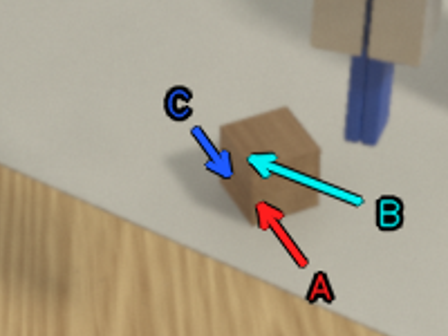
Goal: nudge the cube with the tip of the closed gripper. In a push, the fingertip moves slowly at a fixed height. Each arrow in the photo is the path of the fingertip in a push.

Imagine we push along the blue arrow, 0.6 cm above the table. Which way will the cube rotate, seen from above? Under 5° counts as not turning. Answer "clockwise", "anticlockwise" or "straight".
anticlockwise
